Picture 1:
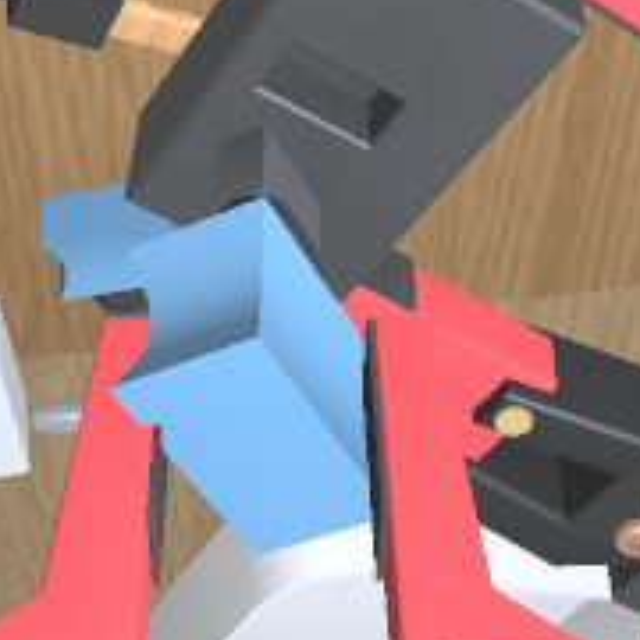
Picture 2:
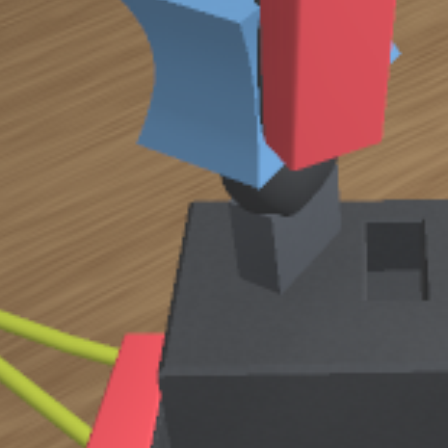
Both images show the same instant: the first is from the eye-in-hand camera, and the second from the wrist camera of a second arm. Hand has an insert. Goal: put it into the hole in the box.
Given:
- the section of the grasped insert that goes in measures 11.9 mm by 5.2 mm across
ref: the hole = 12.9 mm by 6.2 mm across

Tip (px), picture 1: (270, 171)
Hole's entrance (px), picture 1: (332, 96)
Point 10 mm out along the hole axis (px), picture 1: (331, 159)
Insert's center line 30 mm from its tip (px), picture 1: (260, 394)
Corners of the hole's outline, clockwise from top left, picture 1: (292, 43), (404, 104), (369, 147), (258, 88)
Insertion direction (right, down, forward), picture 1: [0.00, -0.65, 0.76]
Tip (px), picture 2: (291, 255)
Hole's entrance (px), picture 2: (394, 257)
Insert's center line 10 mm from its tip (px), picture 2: (284, 181)
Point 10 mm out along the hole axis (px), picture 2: (394, 183)
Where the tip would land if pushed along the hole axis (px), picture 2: (291, 257)
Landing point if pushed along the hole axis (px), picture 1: (270, 170)
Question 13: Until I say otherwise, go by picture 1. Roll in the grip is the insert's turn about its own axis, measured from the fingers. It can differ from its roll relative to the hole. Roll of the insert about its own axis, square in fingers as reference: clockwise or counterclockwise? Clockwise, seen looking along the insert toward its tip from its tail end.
Counterclockwise
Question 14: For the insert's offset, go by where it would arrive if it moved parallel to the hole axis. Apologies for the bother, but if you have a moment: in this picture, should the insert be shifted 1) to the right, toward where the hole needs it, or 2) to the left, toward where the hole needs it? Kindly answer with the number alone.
1
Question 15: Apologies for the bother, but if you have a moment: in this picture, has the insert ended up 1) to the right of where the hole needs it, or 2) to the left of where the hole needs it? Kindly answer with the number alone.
2
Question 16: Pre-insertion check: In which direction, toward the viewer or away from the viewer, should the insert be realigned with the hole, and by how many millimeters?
Toward the viewer, 9.4 mm
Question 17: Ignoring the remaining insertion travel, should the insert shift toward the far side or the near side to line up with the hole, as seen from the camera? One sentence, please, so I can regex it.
It should shift toward the near side.
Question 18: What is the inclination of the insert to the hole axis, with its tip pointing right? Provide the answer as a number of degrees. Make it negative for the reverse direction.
-1
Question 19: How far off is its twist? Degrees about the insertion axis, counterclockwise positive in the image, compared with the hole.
-31
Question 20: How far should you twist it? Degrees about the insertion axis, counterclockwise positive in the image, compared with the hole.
+31
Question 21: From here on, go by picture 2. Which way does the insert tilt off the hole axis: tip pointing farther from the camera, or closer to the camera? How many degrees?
Farther, 1 degree
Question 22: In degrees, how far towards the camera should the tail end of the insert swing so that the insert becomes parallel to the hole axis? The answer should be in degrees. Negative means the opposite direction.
-1
